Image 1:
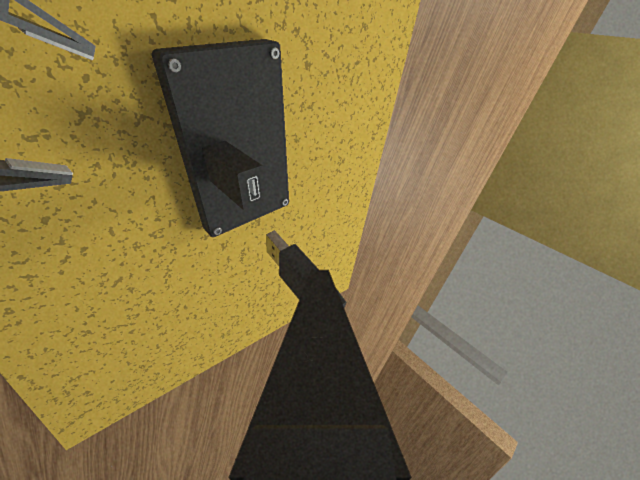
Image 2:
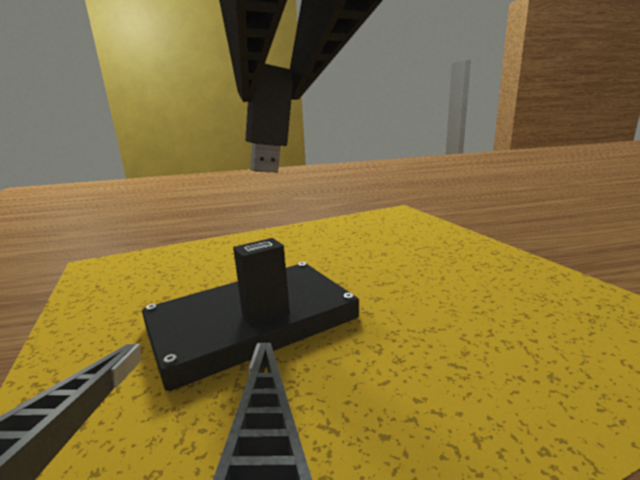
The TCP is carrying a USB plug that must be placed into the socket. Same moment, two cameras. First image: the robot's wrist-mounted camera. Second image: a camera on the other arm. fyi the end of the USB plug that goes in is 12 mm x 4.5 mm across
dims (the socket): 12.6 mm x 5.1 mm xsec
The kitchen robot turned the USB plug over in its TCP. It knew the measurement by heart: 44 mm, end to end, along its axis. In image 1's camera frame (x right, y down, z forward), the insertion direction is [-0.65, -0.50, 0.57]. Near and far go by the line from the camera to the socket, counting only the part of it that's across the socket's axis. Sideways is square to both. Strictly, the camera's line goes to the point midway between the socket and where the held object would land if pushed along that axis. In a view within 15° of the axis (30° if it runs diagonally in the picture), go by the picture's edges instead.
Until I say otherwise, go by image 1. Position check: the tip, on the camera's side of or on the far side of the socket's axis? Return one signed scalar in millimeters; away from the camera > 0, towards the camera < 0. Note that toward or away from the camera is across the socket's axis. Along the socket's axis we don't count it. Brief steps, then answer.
Image 1: tip at [270, 241], socket at [253, 188]
Image 2: tip at [264, 171], socket at [258, 246]
Let g be the gap along the axis, d the offset away from image 1's camera, and s the offset downward in image 1
s ≈ 14.1 mm
In image 1 it looks 18.6 mm out along the axis: 0.64 g + 0.77 d - 0.05 s = 18.6
In image 2 it looks 32.8 mm out along the axis: 0.94 g + 0.29 d - 0.21 s = 32.8
Solving: g = 40.8 mm, d = -8.8 mm
Final answer: -8.8

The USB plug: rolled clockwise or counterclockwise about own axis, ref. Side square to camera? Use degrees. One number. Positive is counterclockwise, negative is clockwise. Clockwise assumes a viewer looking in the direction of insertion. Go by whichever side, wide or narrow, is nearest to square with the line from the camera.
-24

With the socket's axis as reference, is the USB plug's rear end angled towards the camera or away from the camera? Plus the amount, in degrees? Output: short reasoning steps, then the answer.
Tip at [270, 241]
20 mm back along its center line: [297, 272]
If it were straight, that would be at [298, 266]
The difference has a component of 4.1 px away from the camera
At about 1.42 px/mm, that's 4.1 / 1.42 = 2.9 mm
Its rear end leans asin(2.9 / 20) = 8° that way, so its tip points towards the camera
Final answer: 8° away

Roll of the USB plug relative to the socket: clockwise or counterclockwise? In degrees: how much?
1° counterclockwise

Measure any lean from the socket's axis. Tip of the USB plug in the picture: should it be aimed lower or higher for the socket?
lower

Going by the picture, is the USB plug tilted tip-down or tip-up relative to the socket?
tip-up

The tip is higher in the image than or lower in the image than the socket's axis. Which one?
lower

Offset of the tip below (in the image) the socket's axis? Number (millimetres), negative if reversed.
+14.1
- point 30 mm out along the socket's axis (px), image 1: [286, 214]
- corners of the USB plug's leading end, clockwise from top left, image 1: [265, 234], [274, 229], [274, 247], [266, 251]
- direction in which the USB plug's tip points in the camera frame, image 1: [-0.63, -0.64, 0.45]
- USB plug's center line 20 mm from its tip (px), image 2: [267, 125]
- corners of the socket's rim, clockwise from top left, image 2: [245, 247], [267, 242], [271, 244], [248, 250]
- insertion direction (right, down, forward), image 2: [0.05, 0.94, 0.35]
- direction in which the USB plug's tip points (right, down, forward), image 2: [-0.12, 0.96, 0.27]
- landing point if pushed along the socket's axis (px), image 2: [272, 255]
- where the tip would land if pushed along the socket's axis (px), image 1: [225, 200]

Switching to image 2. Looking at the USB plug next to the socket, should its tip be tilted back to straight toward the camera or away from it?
Its tip should be tilted back away from the camera.

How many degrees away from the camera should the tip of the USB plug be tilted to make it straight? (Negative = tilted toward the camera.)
3°
